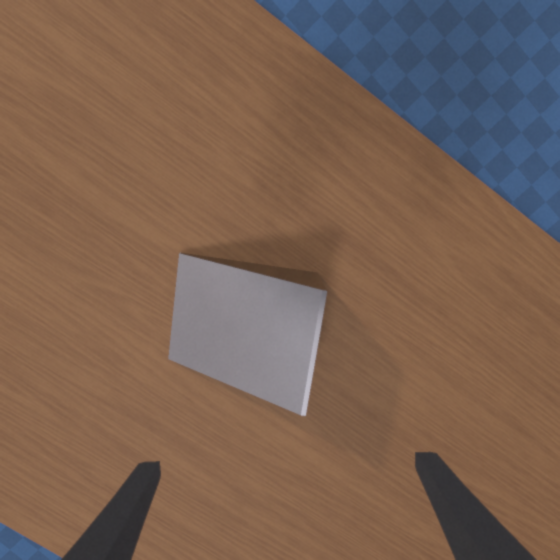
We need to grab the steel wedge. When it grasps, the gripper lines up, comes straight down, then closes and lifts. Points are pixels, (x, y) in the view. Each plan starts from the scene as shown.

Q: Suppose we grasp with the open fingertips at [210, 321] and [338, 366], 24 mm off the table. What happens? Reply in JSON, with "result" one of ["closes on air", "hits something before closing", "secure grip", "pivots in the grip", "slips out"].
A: {"result": "slips out"}

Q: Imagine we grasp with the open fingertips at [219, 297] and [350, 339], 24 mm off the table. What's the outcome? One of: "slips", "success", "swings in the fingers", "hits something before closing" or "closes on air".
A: slips
